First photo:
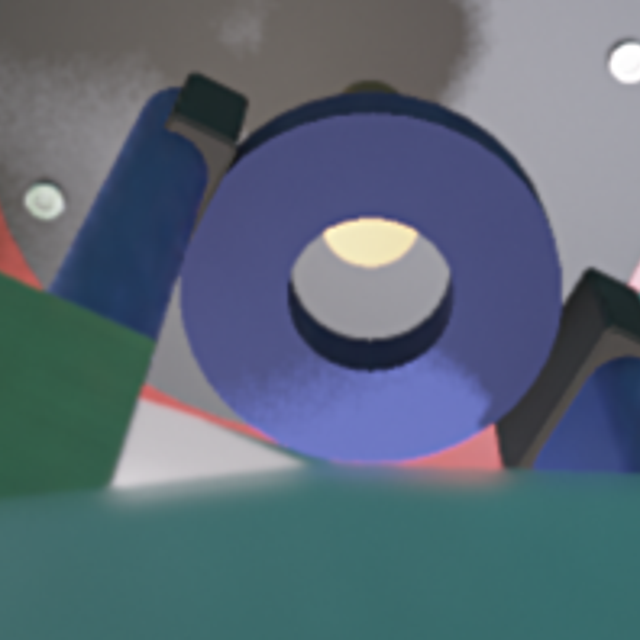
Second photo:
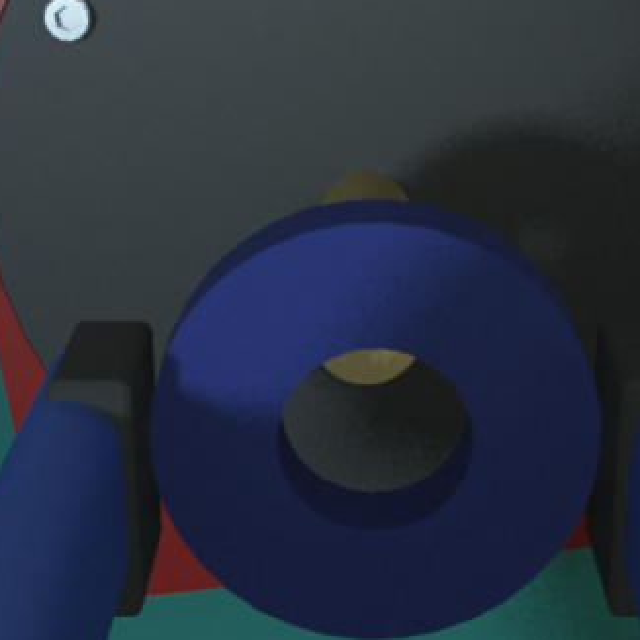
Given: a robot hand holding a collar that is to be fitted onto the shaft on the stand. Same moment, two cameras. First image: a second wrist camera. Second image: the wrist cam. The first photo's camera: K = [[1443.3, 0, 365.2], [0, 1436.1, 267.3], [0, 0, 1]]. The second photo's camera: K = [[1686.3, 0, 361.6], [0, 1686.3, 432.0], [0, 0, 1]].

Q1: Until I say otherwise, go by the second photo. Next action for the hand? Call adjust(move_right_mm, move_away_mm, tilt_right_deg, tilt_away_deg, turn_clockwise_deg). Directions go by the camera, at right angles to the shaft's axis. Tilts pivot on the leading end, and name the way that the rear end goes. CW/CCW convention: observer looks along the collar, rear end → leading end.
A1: adjust(-0.7, -1.2, 0, 0, 0)
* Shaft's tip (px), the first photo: (370, 220)
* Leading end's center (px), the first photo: (370, 267)
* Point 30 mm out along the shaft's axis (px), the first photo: (371, 324)
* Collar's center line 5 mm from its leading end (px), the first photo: (370, 285)
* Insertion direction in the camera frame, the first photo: [0.00, -0.38, 0.92]
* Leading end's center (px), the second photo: (374, 407)
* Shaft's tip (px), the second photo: (366, 330)
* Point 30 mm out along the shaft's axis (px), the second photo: (367, 445)
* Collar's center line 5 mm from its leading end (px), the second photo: (374, 427)
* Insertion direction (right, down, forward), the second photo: [0.00, -0.38, 0.92]
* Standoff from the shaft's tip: 18.1 mm
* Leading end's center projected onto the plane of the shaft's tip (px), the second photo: (373, 341)
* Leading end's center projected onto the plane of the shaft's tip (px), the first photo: (370, 209)
